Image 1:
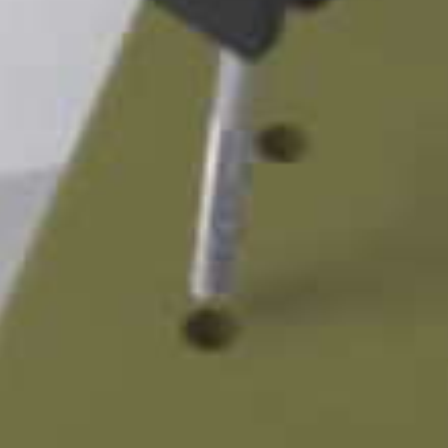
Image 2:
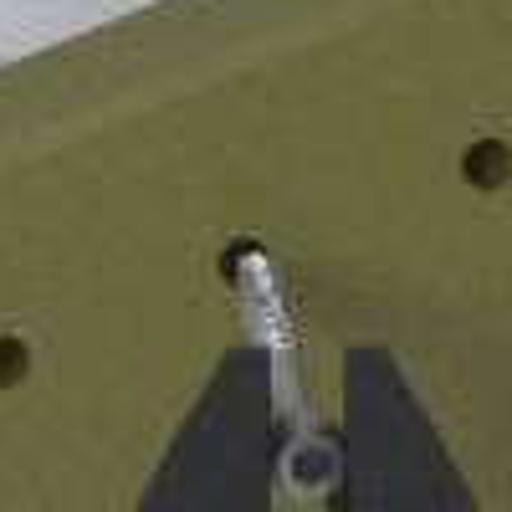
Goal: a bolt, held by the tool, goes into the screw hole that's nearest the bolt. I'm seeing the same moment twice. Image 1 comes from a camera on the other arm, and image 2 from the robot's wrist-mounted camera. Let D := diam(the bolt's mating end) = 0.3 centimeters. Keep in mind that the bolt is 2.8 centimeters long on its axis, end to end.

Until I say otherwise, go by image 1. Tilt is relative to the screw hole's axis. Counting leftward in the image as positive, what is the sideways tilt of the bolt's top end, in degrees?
-5°

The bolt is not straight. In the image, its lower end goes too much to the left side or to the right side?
left

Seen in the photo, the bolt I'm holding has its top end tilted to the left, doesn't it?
No

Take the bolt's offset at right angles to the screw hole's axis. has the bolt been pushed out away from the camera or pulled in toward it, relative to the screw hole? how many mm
pushed out away from the camera, 1 mm

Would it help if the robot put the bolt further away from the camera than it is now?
No

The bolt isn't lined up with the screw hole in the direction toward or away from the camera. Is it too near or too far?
Too far

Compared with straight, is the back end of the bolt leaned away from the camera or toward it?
Away from the camera
